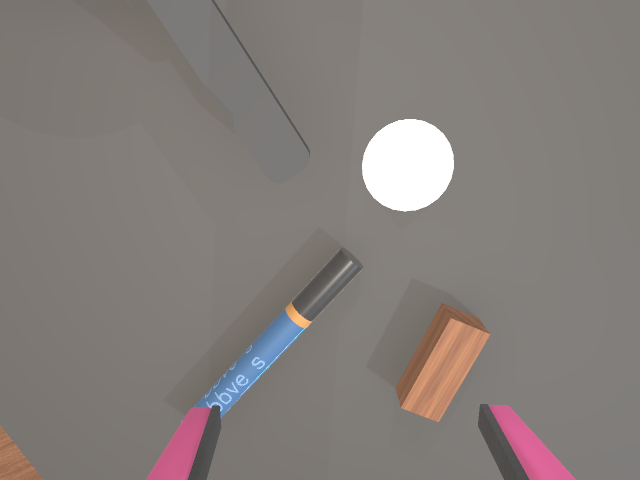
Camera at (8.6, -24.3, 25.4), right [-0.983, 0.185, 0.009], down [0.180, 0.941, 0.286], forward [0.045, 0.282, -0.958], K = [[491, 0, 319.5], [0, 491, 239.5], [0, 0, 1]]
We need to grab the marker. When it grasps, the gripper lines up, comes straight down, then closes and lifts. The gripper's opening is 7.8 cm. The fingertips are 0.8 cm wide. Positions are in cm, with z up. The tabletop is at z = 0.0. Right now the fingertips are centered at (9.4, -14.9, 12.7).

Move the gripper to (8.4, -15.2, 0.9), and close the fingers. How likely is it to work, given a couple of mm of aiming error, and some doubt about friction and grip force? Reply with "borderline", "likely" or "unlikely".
borderline

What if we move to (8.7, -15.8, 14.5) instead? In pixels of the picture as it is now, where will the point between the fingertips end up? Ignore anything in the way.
(375, 425)

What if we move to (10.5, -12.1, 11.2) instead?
(327, 462)

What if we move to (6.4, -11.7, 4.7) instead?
(410, 356)

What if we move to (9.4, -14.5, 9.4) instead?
(345, 369)

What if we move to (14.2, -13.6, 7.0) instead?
(235, 376)

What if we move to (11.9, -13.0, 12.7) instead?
(282, 478)

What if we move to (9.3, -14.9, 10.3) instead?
(348, 371)
